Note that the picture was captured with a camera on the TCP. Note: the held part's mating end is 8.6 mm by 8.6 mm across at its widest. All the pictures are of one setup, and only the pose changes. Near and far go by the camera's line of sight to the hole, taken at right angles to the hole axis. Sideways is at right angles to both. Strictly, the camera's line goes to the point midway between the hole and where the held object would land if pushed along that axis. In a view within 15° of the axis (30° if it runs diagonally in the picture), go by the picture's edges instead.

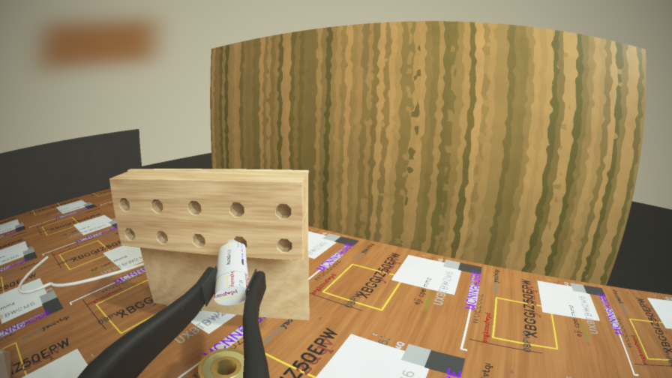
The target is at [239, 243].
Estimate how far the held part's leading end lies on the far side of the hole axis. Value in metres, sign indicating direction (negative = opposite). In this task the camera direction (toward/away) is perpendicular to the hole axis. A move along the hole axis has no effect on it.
-0.0025
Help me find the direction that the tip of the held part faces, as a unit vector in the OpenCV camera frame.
[-0.30, -0.23, 0.92]

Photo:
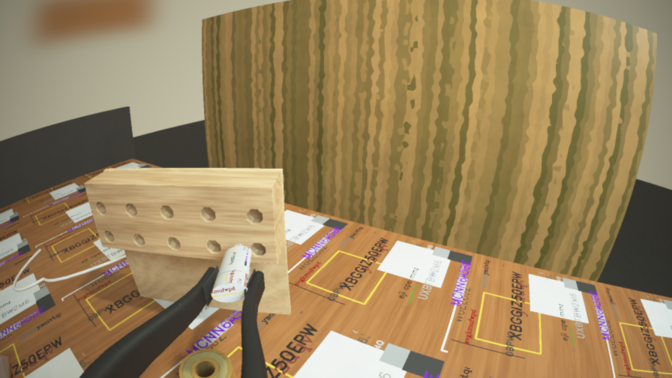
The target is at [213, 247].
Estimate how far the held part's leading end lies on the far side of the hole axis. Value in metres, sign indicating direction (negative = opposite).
-0.0114
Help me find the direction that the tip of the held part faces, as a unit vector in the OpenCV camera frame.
[-0.22, -0.16, 0.96]

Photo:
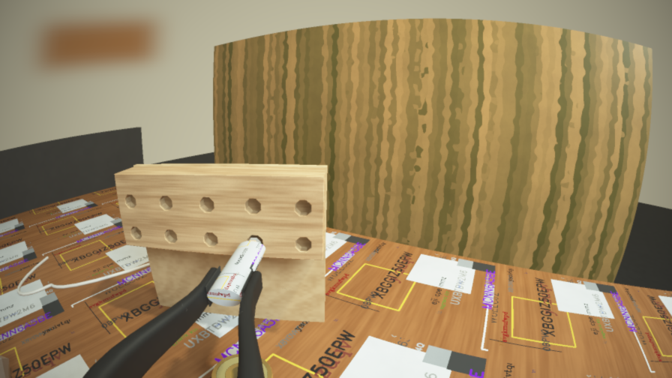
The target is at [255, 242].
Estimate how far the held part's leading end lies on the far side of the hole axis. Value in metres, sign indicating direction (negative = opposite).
0.0000
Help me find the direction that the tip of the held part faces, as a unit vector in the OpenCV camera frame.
[0.00, -0.28, 0.96]

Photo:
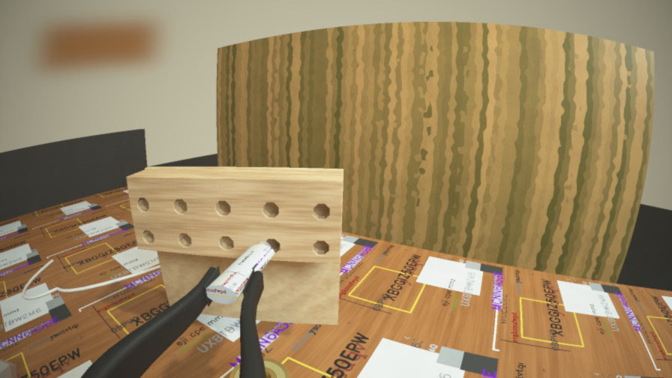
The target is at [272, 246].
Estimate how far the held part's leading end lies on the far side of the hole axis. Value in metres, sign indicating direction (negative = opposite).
+0.0022
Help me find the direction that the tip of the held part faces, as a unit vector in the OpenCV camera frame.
[0.14, -0.21, 0.97]

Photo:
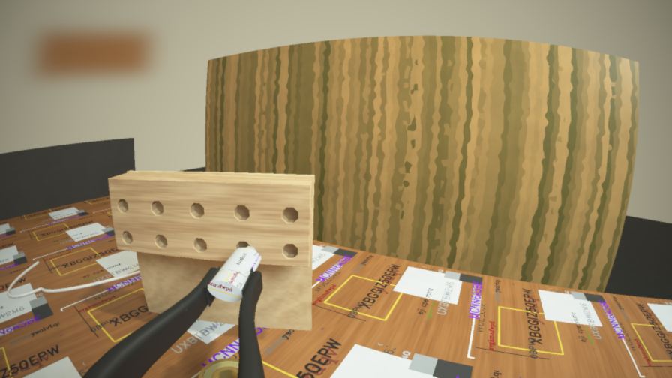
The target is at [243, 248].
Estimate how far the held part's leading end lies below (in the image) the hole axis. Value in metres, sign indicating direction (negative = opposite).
+0.0012
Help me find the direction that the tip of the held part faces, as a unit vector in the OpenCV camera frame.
[-0.07, -0.12, 0.99]
